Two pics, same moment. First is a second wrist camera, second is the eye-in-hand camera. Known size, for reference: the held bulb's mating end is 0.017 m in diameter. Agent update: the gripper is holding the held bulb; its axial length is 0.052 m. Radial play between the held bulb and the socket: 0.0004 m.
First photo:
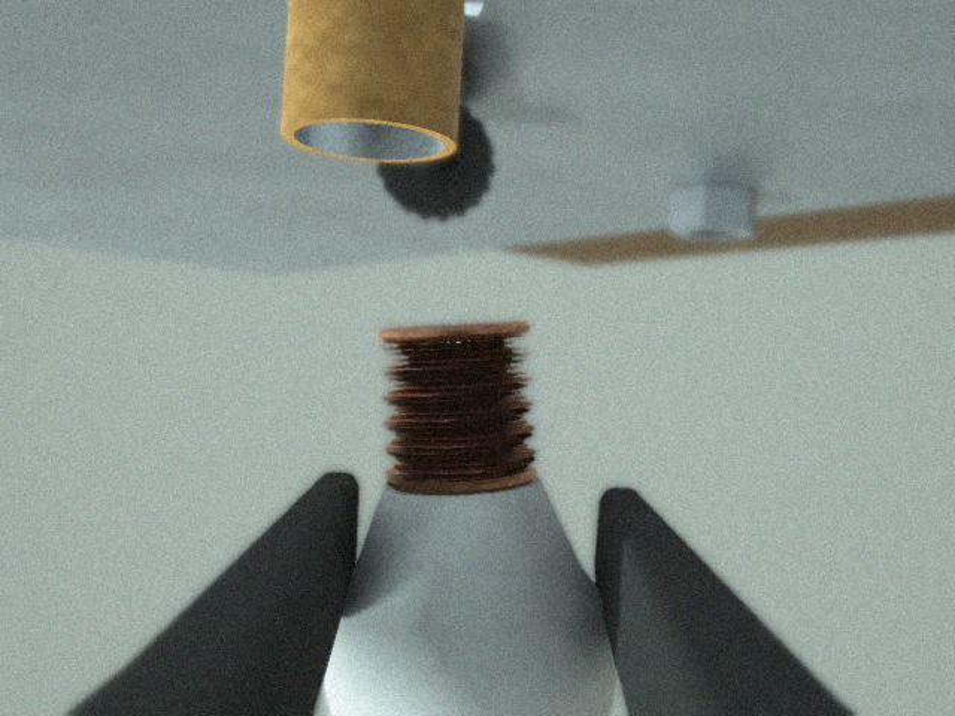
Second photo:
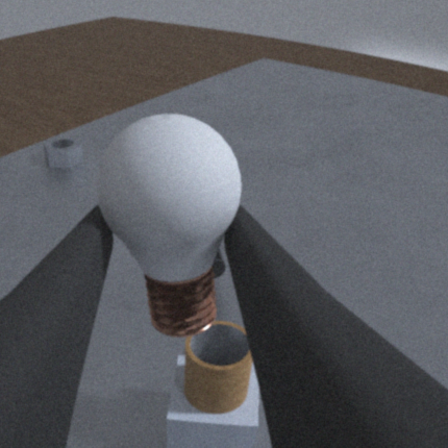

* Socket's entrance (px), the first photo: (369, 142)
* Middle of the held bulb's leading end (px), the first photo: (454, 324)
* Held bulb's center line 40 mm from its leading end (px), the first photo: (472, 690)
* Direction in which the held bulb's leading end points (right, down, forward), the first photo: [-0.05, -1.00, -0.05]
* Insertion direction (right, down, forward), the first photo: [0.06, -1.00, 0.04]
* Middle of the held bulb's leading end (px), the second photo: (184, 318)
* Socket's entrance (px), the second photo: (220, 344)
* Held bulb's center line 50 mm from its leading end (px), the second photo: (162, 127)
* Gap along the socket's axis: 22.0 mm
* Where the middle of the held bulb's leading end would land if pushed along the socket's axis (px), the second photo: (182, 374)
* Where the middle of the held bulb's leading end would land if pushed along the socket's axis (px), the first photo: (465, 121)
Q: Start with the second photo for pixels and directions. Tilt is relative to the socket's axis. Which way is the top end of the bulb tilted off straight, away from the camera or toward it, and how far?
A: Away from the camera, 5 degrees
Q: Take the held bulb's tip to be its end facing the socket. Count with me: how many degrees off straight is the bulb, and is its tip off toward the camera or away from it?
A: 5 degrees, toward the camera.
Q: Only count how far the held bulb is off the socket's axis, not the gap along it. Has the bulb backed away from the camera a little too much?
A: No
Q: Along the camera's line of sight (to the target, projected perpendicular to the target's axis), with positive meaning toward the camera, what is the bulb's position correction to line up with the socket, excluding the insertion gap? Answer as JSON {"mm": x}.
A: {"mm": -12.7}
